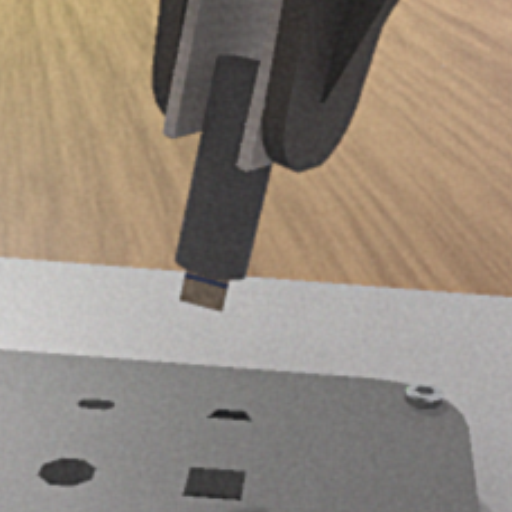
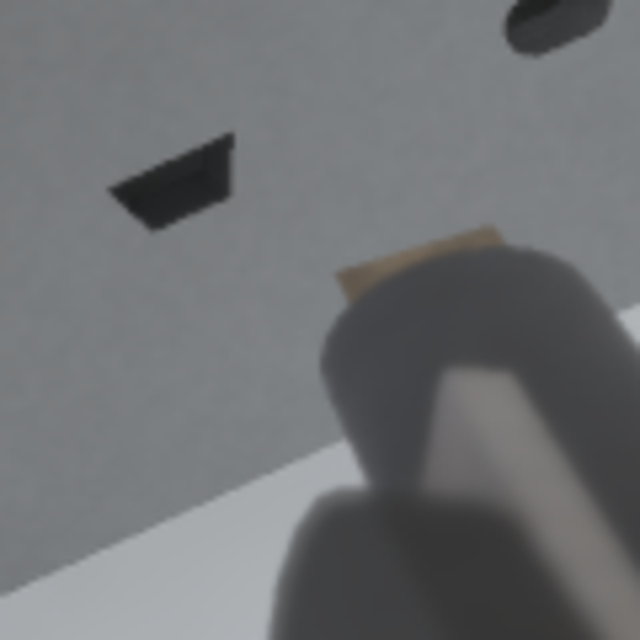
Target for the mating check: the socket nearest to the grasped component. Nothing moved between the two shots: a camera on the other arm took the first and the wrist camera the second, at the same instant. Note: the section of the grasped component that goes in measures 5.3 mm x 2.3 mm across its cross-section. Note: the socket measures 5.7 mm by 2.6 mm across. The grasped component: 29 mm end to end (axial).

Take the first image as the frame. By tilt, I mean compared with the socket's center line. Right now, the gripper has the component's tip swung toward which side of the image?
Left
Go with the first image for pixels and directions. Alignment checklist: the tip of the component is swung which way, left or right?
left
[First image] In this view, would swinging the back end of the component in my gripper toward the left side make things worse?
No
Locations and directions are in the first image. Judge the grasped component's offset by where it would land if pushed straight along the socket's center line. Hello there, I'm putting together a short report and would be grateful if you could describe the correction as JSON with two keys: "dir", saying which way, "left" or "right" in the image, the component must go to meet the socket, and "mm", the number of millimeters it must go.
{"dir": "right", "mm": 3.8}
